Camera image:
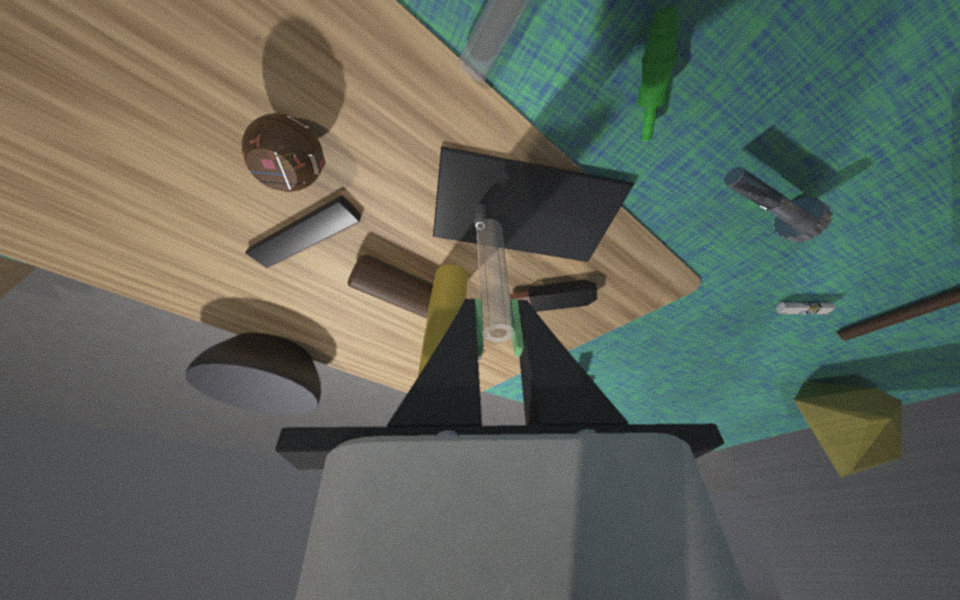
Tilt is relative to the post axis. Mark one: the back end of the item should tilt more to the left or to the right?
left
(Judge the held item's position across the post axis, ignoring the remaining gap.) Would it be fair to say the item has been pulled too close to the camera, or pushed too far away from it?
pulled
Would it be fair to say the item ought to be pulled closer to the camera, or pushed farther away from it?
pushed
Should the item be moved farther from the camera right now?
Yes
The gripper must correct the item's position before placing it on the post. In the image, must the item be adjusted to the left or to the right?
To the left
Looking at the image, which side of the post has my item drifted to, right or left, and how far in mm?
Right, 4 mm
